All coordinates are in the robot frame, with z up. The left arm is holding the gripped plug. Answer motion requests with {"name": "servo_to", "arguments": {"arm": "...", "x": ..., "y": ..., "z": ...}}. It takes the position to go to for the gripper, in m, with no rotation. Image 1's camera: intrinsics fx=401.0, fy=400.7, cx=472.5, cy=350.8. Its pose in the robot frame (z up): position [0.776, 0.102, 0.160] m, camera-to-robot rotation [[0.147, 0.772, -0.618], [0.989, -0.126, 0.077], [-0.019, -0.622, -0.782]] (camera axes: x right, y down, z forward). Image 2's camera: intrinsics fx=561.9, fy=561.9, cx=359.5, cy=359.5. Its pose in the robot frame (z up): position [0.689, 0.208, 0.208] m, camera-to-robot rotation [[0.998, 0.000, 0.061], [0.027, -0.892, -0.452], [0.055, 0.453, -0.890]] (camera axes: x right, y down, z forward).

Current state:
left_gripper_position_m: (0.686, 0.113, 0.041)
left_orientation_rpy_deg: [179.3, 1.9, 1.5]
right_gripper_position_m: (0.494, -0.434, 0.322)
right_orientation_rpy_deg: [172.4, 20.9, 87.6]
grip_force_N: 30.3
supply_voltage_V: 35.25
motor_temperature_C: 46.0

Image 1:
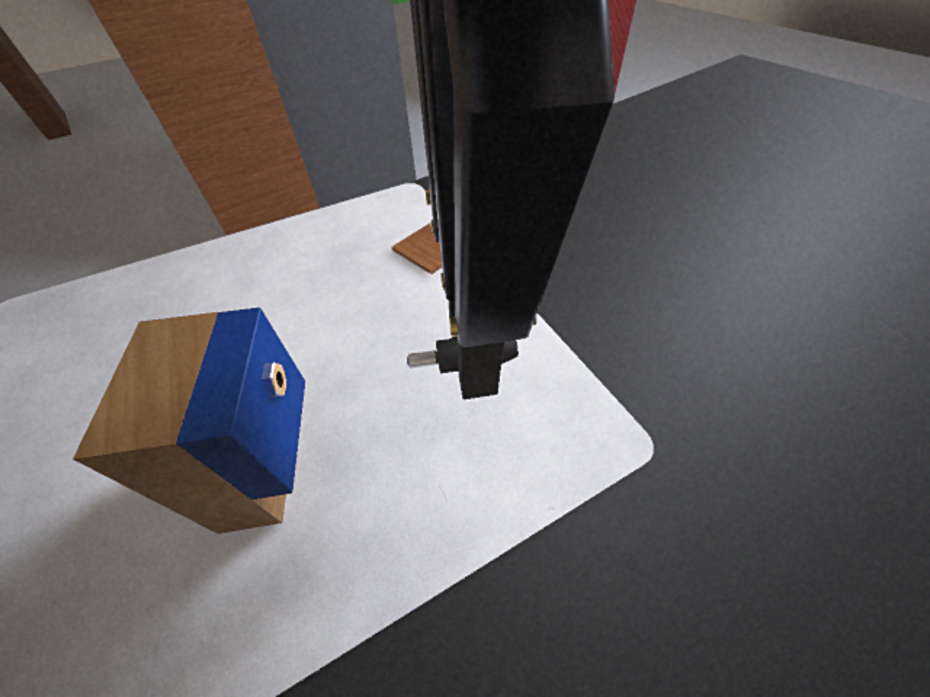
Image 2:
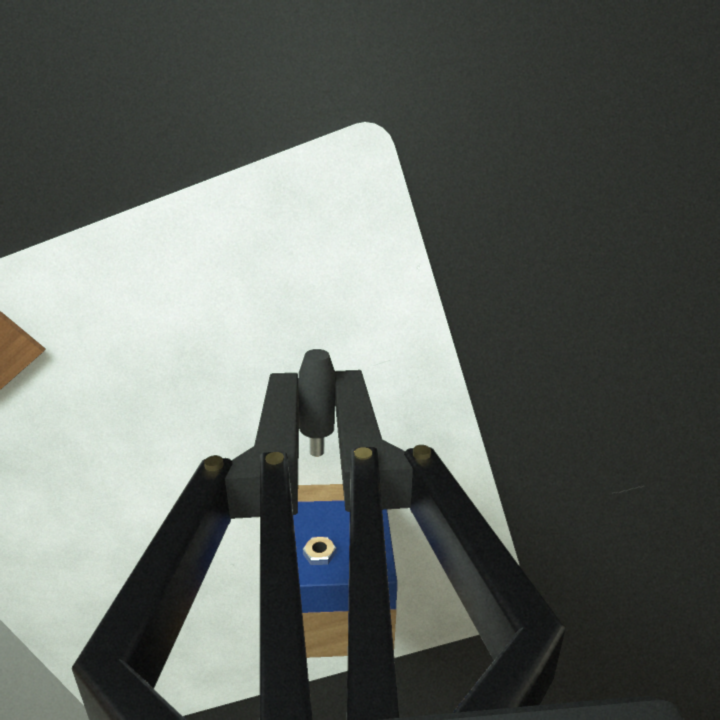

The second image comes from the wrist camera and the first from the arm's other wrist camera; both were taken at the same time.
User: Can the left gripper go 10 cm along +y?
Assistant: {"name": "servo_to", "arguments": {"arm": "left", "x": 0.686, "y": 0.213, "z": 0.041}}
